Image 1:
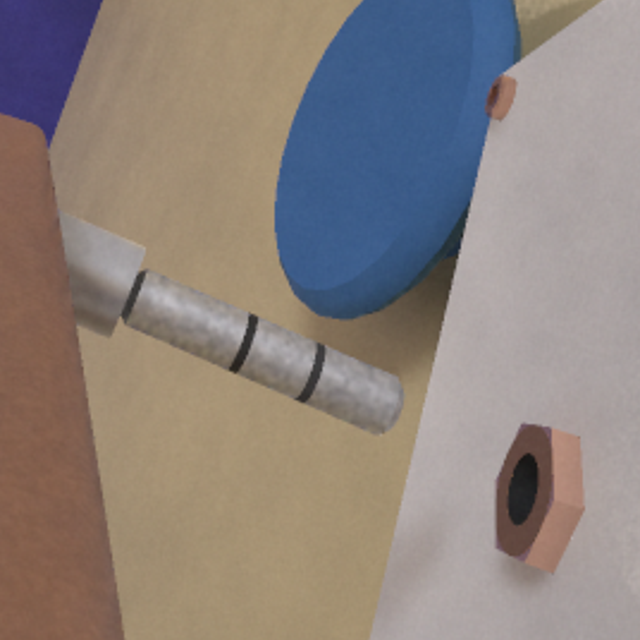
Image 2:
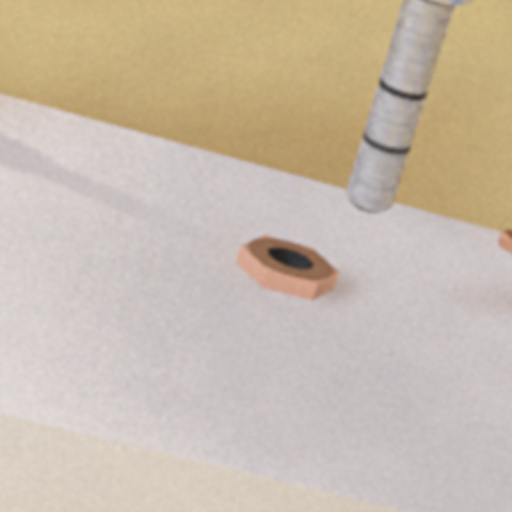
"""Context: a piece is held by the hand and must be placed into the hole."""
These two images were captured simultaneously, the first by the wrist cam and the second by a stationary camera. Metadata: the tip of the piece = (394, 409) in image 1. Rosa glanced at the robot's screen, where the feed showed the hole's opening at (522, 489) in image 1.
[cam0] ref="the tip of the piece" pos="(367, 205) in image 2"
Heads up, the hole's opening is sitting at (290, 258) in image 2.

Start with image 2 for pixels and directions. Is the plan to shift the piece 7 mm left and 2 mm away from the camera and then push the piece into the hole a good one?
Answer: No. Swing the piece's rear end 4.9° away from the camera, pivoting on its tip. Then make that move, and push it straight in.
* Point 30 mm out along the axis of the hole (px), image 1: (218, 383)
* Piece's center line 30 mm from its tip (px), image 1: (127, 293)
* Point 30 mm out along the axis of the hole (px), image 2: (359, 47)
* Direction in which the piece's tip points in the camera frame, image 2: [-0.25, 0.79, 0.56]
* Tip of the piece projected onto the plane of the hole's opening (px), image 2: (341, 281)
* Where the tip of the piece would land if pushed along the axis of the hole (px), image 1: (502, 446)
